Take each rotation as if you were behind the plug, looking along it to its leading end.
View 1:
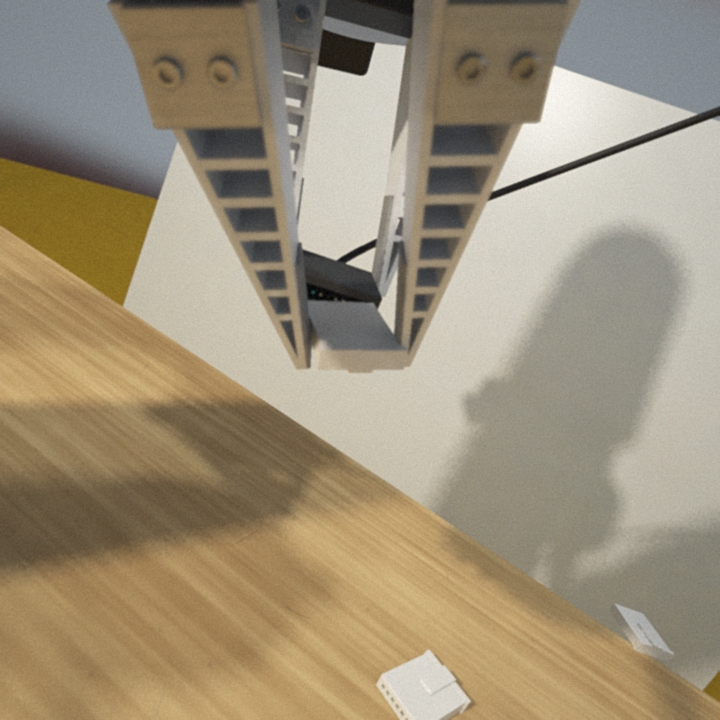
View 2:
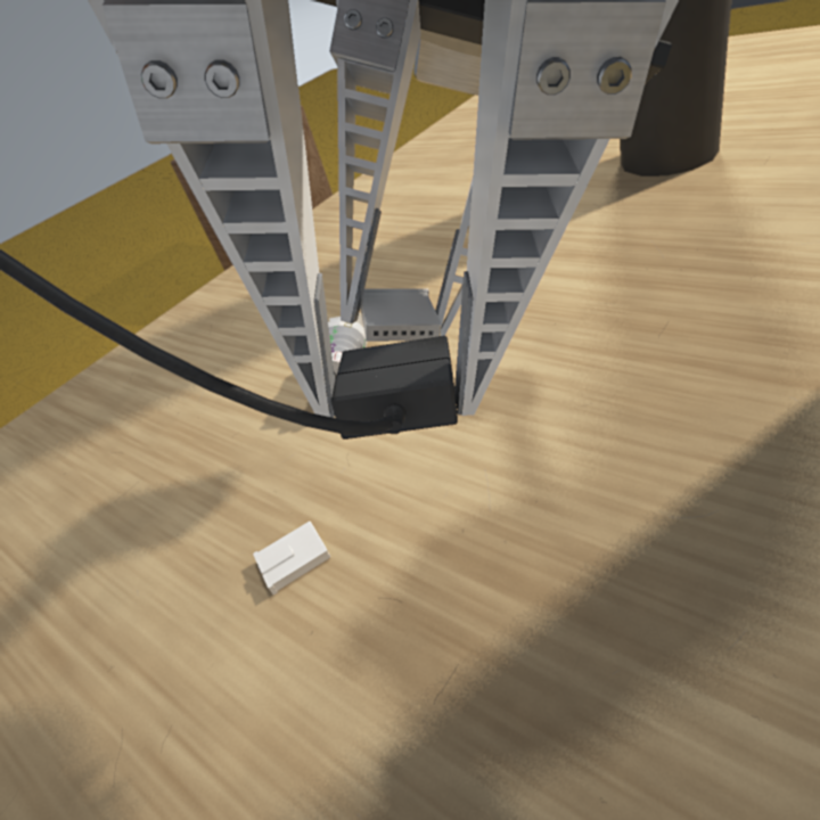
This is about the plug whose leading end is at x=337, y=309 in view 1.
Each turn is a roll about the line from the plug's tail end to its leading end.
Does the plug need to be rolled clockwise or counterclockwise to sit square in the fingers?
Counterclockwise
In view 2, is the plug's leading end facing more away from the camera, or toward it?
Toward
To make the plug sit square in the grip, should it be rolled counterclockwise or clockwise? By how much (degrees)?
10° counterclockwise
